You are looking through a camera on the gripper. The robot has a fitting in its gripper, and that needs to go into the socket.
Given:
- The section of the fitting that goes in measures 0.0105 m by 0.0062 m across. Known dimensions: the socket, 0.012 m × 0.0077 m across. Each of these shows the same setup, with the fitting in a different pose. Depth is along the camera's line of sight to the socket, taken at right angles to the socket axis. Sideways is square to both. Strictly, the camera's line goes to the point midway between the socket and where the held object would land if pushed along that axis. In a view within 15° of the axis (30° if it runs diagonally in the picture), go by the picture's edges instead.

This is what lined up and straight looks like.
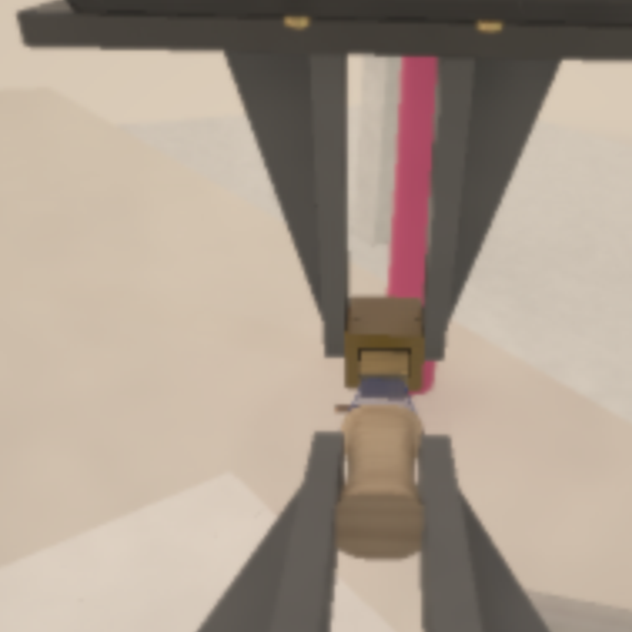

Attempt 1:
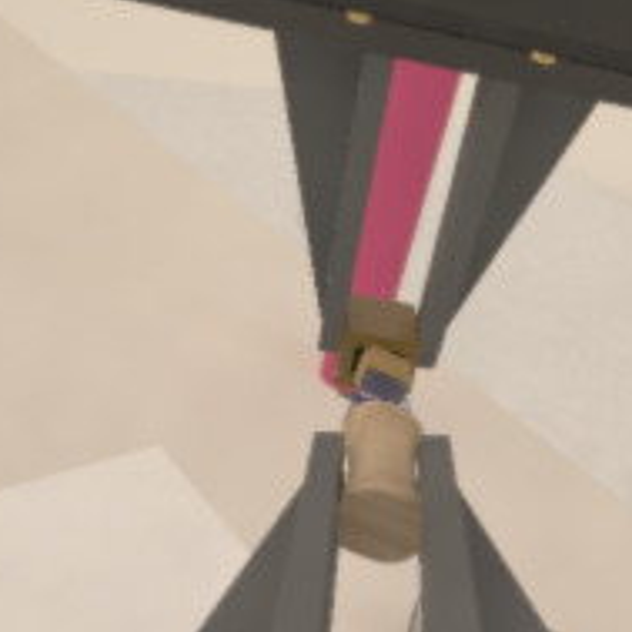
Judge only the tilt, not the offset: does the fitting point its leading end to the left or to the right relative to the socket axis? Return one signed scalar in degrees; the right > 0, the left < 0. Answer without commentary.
2.0
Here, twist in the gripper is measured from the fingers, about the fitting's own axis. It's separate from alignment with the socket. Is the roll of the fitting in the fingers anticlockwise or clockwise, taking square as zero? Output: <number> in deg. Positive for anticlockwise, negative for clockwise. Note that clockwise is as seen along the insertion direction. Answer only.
-24.5
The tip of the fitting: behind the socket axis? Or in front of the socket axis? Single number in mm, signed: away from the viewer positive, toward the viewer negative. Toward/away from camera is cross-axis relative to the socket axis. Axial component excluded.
-1
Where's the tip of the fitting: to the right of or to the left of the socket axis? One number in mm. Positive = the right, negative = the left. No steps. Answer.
2
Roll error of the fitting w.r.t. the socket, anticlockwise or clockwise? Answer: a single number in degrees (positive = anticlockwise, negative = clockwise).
-14.6
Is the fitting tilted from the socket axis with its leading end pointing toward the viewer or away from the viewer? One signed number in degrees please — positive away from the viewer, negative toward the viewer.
0.4
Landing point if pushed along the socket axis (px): (383, 360)
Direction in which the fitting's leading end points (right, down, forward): [0.02, -0.48, 0.88]
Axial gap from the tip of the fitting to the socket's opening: 1 mm

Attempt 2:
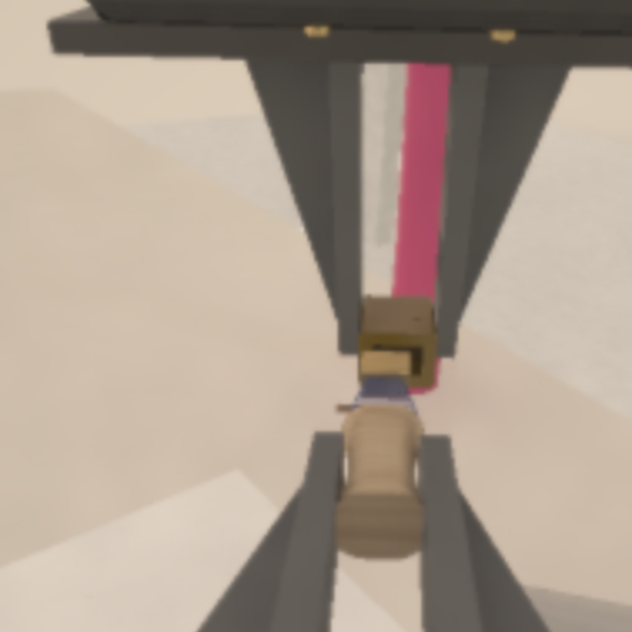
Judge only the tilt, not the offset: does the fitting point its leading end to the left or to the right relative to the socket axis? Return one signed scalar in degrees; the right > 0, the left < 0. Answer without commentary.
0.2
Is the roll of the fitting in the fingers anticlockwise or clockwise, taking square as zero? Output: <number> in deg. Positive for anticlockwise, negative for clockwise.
0.0
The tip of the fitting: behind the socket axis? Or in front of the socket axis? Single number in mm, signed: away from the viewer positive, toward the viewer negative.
-2
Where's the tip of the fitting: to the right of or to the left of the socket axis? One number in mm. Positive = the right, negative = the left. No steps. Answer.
-3
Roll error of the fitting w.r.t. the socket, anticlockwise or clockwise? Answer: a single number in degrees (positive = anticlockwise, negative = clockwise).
0.0
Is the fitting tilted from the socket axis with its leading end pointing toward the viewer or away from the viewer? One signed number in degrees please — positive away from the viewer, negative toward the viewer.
0.0
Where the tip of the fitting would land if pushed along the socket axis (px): (385, 354)
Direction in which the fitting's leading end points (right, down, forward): [0.03, -0.48, 0.88]
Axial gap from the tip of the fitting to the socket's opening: 5 mm

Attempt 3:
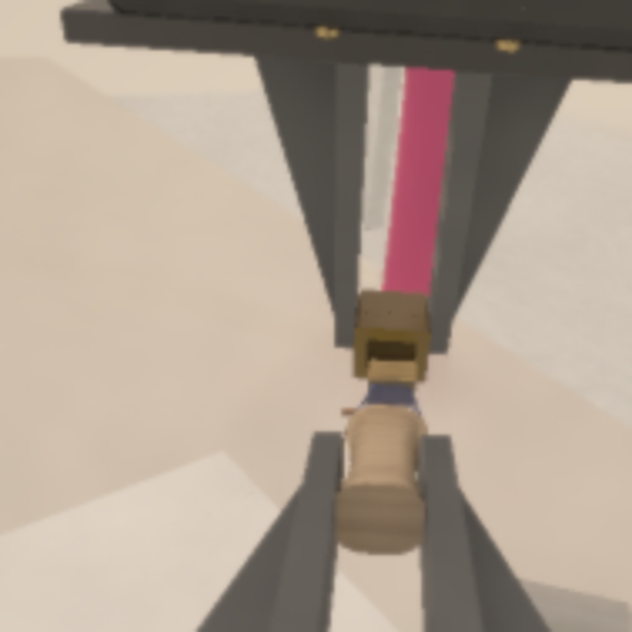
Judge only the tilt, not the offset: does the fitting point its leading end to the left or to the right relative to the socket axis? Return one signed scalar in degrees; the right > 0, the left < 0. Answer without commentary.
2.2
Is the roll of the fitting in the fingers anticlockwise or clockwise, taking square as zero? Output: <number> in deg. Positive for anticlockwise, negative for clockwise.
-0.1
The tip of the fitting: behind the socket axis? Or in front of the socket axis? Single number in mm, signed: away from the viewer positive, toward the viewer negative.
0
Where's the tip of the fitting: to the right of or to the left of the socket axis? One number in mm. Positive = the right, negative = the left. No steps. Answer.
1
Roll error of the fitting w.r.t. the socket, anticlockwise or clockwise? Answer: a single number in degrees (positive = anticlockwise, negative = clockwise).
2.5
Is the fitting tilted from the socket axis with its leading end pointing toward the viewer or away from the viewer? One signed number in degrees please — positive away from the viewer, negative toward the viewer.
4.8
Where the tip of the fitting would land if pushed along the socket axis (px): (393, 354)
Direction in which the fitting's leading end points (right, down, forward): [0.06, -0.42, 0.90]
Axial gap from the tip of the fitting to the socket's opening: 9 mm

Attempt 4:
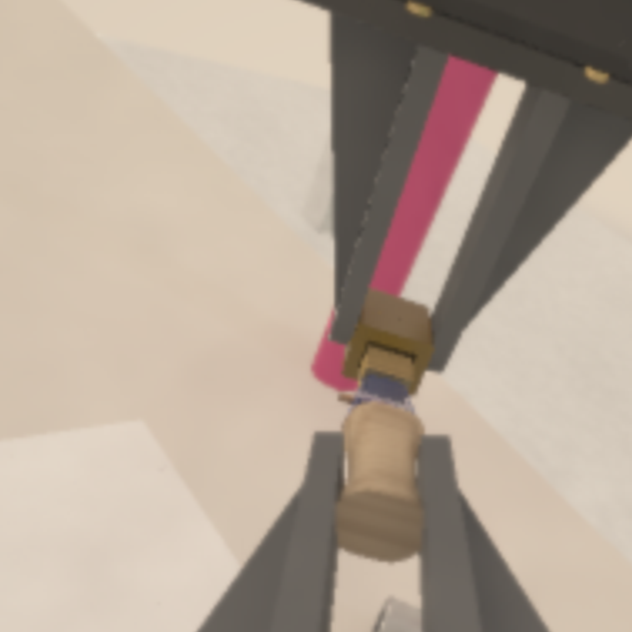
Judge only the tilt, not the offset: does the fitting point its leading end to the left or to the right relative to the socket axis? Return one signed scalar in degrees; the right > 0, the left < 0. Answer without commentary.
0.3
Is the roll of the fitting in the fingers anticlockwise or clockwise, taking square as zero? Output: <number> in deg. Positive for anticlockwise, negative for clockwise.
-16.7
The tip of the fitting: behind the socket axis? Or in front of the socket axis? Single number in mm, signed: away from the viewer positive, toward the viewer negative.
0
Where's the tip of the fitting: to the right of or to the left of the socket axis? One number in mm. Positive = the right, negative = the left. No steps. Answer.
0
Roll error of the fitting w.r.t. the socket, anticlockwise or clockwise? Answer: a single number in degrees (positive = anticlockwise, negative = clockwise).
0.0
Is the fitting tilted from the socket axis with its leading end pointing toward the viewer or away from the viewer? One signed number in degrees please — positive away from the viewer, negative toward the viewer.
0.0
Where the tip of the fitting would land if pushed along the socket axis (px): (385, 363)
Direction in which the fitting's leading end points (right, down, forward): [0.03, -0.48, 0.88]
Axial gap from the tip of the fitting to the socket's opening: 0 mm

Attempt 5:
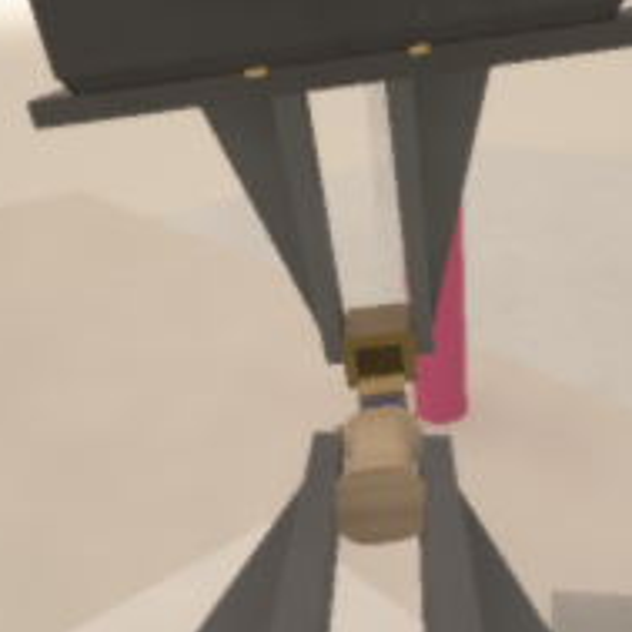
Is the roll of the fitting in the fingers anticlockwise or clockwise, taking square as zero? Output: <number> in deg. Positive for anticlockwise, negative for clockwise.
10.6
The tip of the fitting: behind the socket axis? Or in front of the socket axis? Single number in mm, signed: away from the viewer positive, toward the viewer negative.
1
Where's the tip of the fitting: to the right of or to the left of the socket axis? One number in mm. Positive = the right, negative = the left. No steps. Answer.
1
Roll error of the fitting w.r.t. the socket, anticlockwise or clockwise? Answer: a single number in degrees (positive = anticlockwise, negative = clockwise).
2.1
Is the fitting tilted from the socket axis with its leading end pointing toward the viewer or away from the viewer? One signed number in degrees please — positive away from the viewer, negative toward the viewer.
6.6
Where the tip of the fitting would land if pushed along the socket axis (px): (384, 364)
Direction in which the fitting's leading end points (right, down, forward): [0.02, -0.31, 0.95]
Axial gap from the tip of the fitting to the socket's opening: 16 mm

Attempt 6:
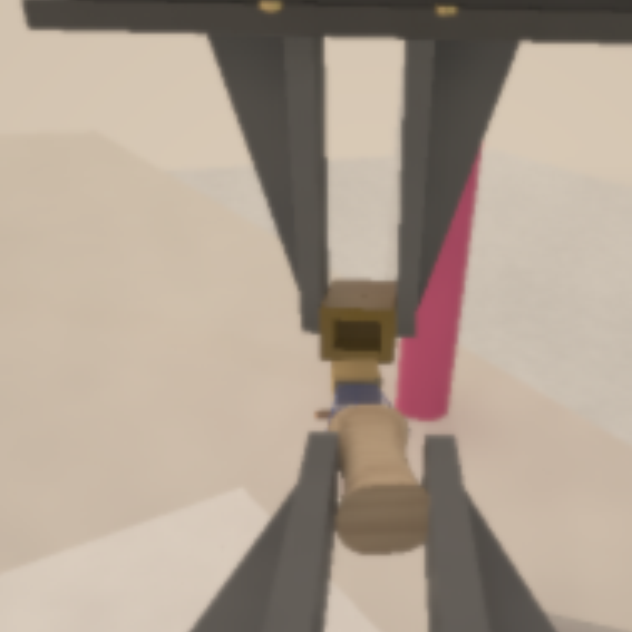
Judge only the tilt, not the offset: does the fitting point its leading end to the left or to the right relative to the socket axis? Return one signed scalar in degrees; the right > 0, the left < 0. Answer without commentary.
-10.6
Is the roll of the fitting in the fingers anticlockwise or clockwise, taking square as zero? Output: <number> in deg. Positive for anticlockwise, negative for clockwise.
-0.1
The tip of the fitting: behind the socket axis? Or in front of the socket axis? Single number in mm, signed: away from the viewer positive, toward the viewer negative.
5
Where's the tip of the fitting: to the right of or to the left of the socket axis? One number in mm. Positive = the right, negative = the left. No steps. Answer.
1
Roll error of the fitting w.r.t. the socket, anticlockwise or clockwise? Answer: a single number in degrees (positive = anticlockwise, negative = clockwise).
0.0
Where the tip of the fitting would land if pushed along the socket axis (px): (357, 354)
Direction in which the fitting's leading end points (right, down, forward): [-0.12, -0.43, 0.90]
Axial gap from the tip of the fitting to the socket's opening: 10 mm

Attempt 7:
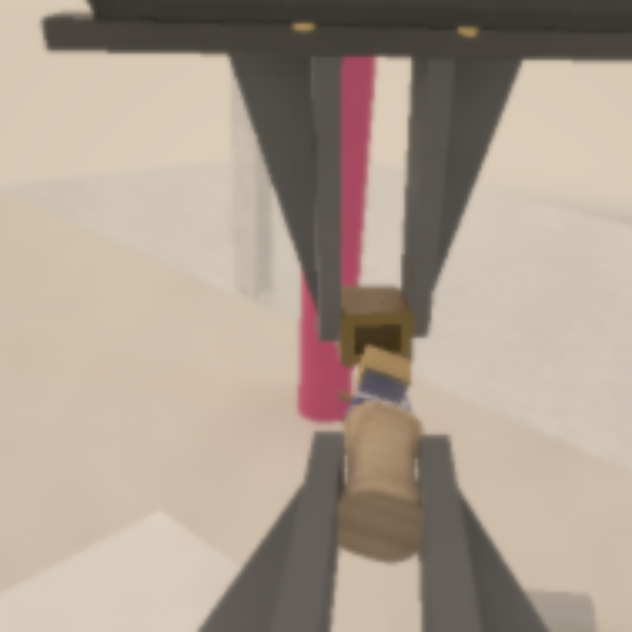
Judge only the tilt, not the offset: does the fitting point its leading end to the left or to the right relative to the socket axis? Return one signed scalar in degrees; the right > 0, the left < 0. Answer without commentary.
10.9
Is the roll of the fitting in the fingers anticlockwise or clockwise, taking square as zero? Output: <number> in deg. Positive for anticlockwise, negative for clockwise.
-19.5
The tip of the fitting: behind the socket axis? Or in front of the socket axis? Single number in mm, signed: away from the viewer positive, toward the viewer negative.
-1
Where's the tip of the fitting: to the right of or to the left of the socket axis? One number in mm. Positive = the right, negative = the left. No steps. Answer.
-1
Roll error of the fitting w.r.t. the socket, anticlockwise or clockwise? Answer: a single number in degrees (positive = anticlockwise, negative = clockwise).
-19.5
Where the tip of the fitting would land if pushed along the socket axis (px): (372, 337)
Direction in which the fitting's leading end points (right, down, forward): [0.02, -0.48, 0.88]
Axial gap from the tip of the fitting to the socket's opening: 17 mm
